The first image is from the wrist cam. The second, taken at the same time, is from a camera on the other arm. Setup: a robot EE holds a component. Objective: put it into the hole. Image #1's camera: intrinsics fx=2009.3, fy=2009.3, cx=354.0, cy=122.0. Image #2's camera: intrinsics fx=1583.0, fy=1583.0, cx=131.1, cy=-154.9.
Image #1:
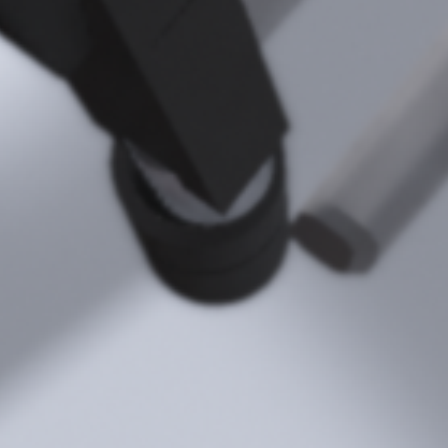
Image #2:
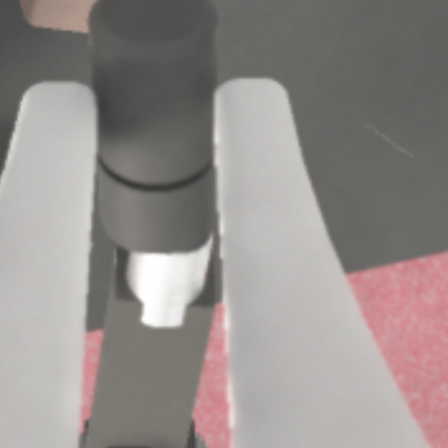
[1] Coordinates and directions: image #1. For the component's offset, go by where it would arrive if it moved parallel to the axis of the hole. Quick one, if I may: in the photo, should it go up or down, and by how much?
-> Up, 1.0 mm
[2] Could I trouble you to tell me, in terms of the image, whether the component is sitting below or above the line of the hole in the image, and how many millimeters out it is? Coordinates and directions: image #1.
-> Below, 1.0 mm
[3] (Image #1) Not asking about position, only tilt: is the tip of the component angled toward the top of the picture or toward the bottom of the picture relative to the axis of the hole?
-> down
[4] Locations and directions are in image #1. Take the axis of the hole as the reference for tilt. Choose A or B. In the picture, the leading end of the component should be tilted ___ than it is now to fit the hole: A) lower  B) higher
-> B
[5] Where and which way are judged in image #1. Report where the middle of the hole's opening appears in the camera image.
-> (197, 160)
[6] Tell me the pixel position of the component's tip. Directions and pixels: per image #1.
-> (213, 166)
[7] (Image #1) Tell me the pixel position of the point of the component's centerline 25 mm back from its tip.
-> (137, 23)
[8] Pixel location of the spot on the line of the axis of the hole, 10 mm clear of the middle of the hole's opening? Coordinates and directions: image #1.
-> (188, 123)
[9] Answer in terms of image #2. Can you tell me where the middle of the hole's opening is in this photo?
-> (159, 209)
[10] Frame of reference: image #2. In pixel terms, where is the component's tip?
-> (174, 225)
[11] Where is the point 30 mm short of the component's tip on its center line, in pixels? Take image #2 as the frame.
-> (141, 406)
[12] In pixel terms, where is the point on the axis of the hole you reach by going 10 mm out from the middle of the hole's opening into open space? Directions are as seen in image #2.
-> (161, 275)
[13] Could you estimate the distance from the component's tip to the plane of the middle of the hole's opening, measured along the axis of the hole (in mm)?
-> 2.4 mm
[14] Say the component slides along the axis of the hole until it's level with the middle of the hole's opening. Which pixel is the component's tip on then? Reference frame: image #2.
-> (174, 208)
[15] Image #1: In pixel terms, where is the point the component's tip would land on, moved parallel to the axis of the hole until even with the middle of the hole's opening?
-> (214, 174)
